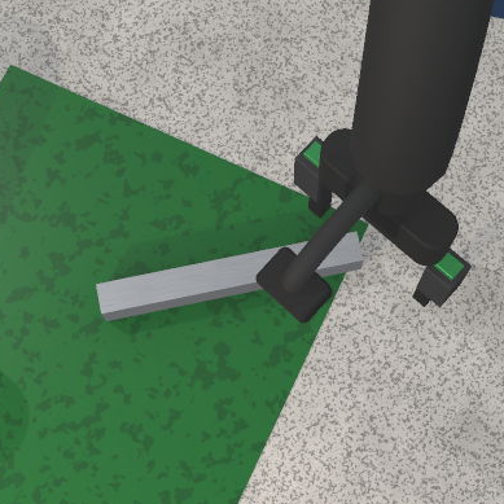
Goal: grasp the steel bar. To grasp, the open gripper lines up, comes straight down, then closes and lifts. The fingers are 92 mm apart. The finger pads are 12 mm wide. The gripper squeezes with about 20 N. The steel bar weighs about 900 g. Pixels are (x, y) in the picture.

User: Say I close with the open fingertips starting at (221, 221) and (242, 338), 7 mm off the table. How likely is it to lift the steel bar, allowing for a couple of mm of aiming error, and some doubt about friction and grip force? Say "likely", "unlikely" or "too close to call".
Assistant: likely
